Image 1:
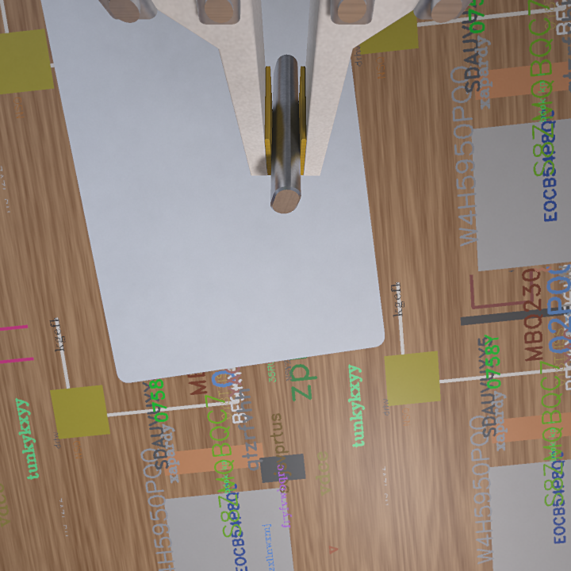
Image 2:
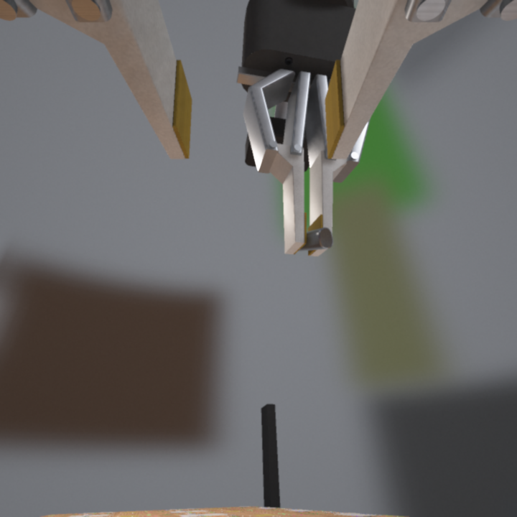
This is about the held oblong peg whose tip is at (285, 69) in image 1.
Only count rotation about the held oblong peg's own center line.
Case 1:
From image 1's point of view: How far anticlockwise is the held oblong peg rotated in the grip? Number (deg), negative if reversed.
-15
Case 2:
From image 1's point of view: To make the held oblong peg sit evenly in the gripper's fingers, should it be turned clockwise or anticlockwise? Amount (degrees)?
anticlockwise, 15 deg
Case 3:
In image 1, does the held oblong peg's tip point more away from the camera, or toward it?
away
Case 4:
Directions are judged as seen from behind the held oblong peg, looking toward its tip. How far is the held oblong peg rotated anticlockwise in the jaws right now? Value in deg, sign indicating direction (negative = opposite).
-15
